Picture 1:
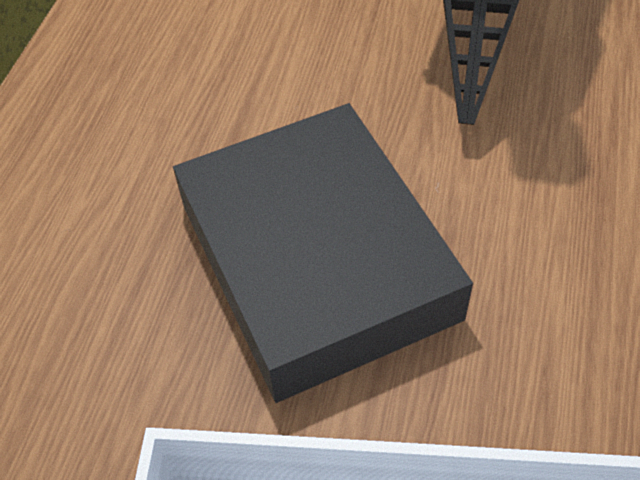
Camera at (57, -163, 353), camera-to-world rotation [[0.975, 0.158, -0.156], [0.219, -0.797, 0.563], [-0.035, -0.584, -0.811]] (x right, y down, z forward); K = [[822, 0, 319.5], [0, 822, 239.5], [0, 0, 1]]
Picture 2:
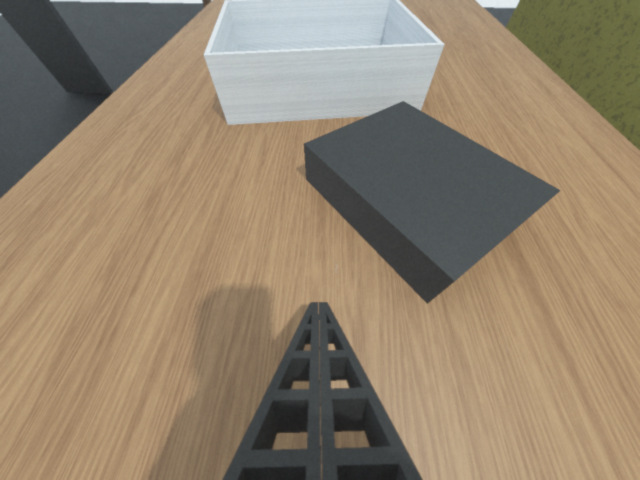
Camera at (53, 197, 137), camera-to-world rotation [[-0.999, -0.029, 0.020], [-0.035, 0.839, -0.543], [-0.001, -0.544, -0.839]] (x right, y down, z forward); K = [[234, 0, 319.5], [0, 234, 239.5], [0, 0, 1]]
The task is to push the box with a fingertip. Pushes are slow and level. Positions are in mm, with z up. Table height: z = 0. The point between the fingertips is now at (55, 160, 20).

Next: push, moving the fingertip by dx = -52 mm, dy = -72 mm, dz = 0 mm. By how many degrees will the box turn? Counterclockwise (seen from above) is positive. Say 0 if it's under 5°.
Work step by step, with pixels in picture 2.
The push goes from (318, 305) to (401, 200).
In picture 2, it goes mostly up.
The center of mass is at (413, 184). Projected to the push's height, it's at (414, 180).
The push's line passes through the center of mass.
Pushing up, through the center of mass, slides it with almost no turn.
Answer: 0

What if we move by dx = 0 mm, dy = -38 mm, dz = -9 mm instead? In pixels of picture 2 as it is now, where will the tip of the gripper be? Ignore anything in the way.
(321, 249)

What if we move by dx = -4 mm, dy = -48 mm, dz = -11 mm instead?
(327, 237)
